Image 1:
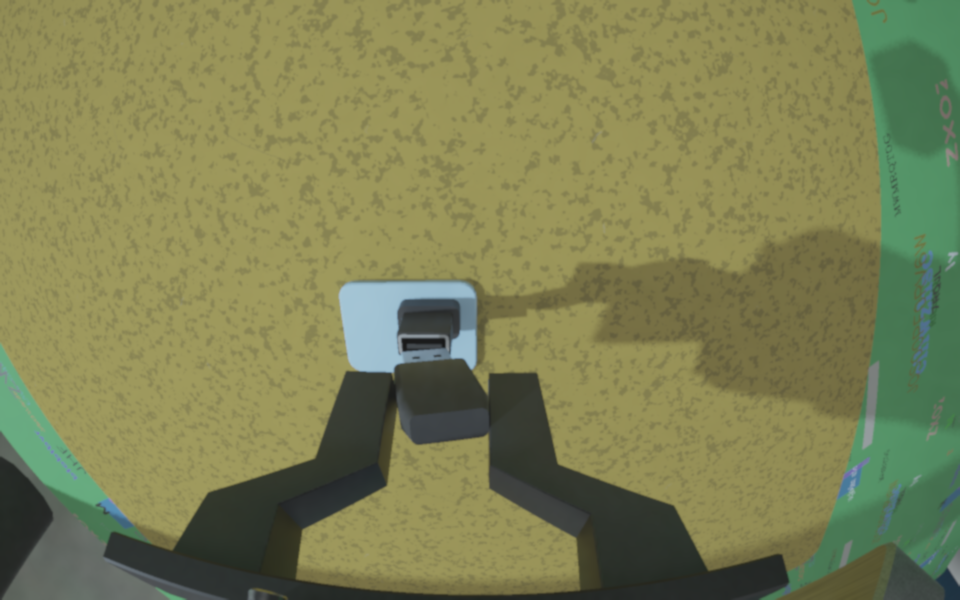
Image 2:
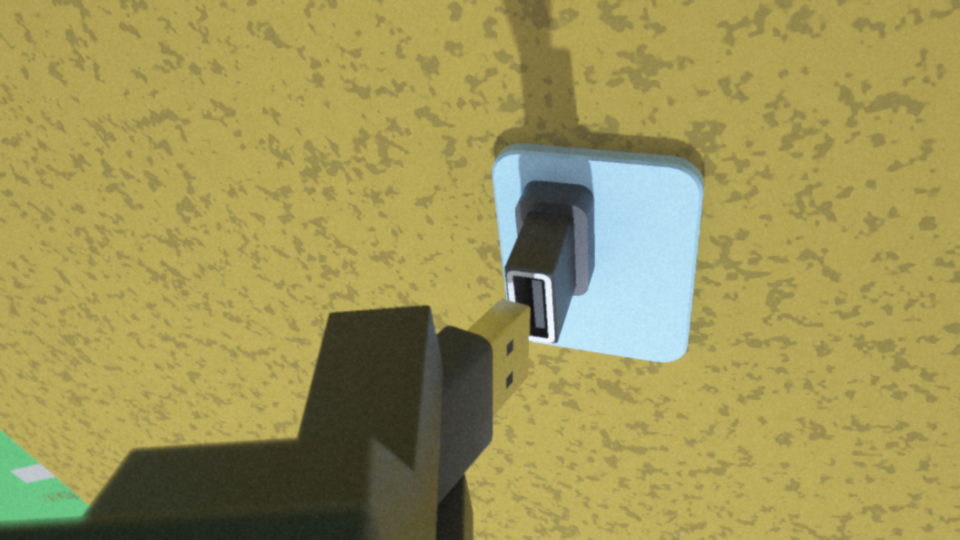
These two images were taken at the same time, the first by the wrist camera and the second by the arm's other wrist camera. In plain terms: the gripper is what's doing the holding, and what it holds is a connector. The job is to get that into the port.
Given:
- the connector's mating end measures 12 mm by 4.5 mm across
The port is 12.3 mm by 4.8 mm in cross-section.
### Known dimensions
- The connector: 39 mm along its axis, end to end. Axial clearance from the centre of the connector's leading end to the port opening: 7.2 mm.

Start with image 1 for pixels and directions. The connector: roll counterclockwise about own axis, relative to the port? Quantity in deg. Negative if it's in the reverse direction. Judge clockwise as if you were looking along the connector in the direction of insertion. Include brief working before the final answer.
Across its tip, its midline runs from (401, 360) to (447, 356)
Matched to the port, that would run from (401, 360) to (447, 356)
So it's rolled about 0°
Final answer: 0
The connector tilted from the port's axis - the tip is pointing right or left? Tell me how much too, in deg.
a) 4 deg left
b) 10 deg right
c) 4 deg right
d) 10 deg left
d
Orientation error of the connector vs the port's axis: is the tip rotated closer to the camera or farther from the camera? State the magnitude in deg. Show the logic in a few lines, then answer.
Tip at (424, 358)
30 mm back along its center line: (442, 406)
If it were straight, that would be at (409, 435)
The difference has a component of 30.2 px closer to the camera
At about 3.78 px/mm, that's 30.2 / 3.78 = 8.0 mm
Its rear end leans asin(8.0 / 30) = 15° that way, so its tip points farther from the camera
Final answer: 15 deg farther
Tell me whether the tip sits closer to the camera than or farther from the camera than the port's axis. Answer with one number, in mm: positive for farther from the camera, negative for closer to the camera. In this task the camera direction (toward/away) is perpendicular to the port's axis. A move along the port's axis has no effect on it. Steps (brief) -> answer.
Image 1: tip at (424, 358), port at (423, 345)
Image 2: tip at (515, 337), port at (531, 307)
Let g be the gap along the axis, d the offset away from image 1's camera, and s the offset to the right in image 1
s ≈ 1.0 mm
In image 1 it looks 3.3 mm out along the axis: 0.51 g + 0.86 d - 0.01 s = 3.3
In image 2 it looks 4.7 mm out along the axis: 0.74 g - 0.05 d - 0.67 s = 4.7
Solving: g = 7.2 mm, d = -0.4 mm
Final answer: -0.4
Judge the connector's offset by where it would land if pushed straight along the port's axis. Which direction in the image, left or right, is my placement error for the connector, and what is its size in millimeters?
Right, 1.0 mm
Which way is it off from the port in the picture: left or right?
Right
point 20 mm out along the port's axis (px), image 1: (414, 387)
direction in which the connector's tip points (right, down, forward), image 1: [-0.23, -0.19, 0.95]
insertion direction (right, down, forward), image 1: [0.00, -0.41, 0.91]
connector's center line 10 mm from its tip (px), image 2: (478, 376)
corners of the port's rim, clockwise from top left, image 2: (512, 274), (545, 279), (549, 339), (518, 334)
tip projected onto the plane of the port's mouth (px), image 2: (529, 302)
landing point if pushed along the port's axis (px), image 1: (427, 344)
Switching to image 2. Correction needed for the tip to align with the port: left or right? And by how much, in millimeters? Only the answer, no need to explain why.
0.6 mm right
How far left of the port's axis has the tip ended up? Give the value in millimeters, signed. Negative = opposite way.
0.6
